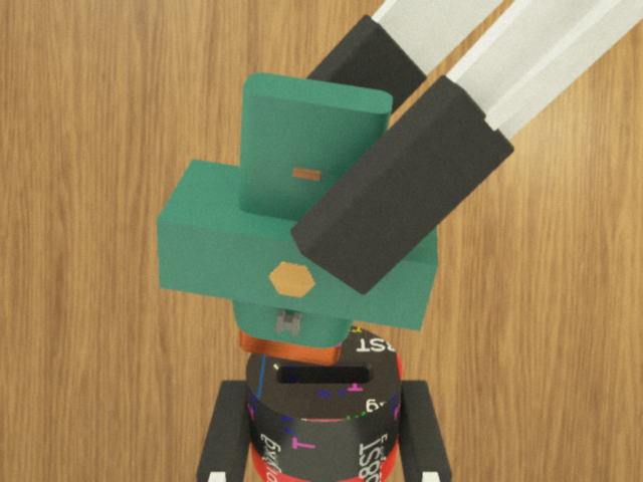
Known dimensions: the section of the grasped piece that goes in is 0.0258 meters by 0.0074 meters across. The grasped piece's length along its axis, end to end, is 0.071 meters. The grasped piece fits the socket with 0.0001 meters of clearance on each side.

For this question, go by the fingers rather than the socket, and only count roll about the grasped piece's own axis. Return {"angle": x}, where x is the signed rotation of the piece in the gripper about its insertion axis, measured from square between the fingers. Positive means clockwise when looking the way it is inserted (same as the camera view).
{"angle": 26}

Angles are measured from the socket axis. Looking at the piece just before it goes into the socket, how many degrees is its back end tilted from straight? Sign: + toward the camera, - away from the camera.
+9°

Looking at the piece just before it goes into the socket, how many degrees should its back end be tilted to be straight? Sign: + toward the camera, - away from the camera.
-9°

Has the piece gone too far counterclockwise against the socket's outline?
No

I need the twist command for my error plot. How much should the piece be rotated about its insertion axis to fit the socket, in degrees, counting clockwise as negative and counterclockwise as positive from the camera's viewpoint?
7°

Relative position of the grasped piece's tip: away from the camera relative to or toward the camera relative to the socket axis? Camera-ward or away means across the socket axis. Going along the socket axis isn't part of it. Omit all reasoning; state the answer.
toward

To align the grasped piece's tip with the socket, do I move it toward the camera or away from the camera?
away

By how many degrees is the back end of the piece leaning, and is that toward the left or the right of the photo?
6°, toward the right.
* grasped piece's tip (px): (289, 349)
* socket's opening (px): (322, 372)
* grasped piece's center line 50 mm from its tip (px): (308, 183)
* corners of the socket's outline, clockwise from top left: (276, 363), (368, 363), (370, 381), (275, 381)
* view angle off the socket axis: 51°
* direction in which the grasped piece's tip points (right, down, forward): [-0.11, 0.81, 0.58]
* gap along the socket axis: 13.9 mm
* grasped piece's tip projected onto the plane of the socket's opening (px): (290, 391)
